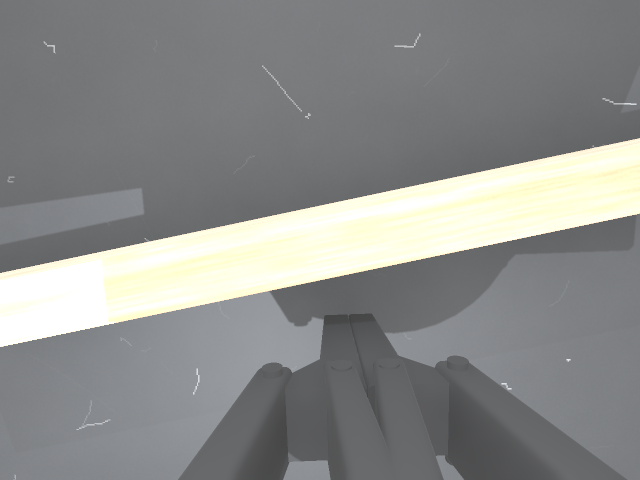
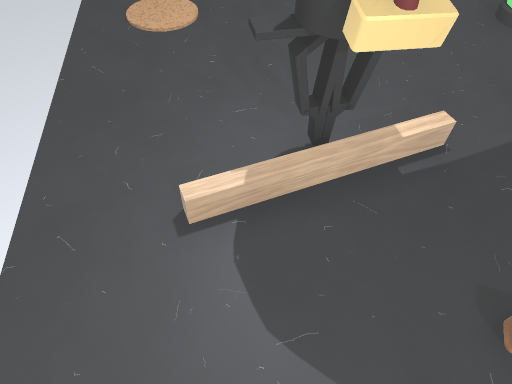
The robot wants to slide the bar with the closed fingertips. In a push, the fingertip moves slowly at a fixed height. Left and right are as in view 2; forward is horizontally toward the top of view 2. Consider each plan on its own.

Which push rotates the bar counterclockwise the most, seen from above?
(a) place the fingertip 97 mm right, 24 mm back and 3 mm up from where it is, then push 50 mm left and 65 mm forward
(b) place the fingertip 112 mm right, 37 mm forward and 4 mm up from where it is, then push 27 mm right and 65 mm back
(a)

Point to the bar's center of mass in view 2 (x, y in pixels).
[327, 162]

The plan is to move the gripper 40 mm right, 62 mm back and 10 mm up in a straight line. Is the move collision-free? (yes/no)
no

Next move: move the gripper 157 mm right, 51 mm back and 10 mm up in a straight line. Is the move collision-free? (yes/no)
no

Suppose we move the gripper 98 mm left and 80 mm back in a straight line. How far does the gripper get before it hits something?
About 49 mm
